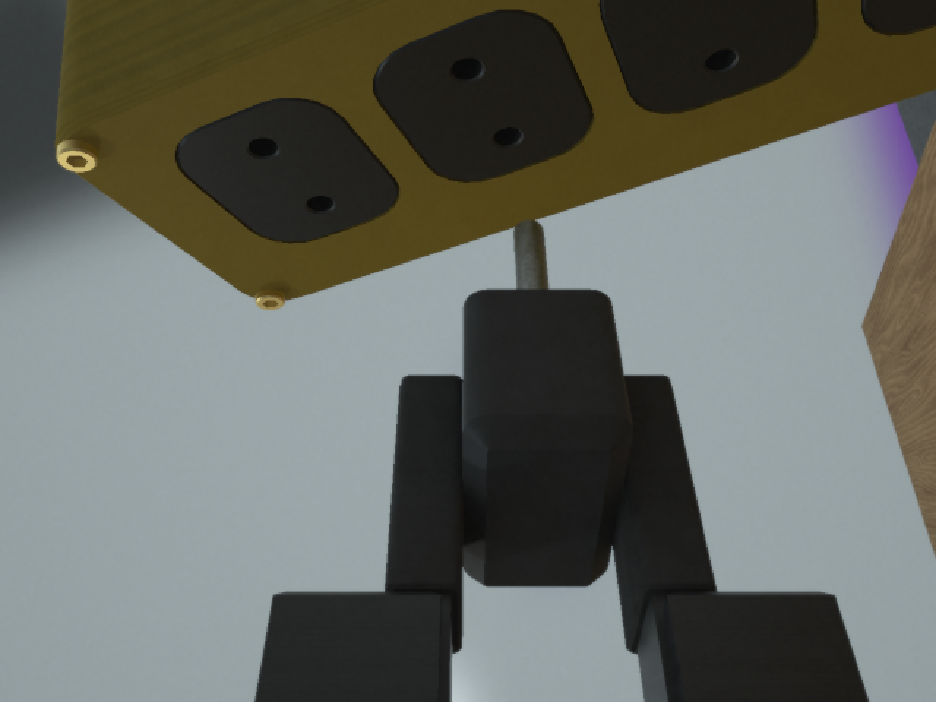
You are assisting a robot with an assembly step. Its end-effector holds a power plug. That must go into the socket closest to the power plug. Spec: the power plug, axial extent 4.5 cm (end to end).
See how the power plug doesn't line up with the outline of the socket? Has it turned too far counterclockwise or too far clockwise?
clockwise

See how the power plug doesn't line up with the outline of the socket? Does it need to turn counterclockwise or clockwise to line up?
counterclockwise

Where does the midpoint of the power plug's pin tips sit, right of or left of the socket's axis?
right

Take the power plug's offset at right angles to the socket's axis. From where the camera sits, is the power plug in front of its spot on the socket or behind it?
behind

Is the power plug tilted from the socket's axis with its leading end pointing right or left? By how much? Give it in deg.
right, 4°

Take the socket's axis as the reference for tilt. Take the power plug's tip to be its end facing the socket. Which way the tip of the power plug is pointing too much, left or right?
It points too much to the right.

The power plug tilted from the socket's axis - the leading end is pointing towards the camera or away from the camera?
away

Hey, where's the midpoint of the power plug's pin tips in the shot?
(525, 281)

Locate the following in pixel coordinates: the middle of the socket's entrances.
(488, 106)

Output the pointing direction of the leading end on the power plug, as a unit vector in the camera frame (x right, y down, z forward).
[0.00, -0.69, 0.72]

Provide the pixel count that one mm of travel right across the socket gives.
6.0

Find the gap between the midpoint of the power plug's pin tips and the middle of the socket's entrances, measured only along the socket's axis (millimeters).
33.5 mm

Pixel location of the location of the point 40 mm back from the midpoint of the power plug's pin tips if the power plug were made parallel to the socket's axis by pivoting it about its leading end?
(570, 540)

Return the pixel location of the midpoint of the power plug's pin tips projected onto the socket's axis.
(517, 279)

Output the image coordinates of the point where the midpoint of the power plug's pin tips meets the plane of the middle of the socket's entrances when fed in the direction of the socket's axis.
(495, 108)
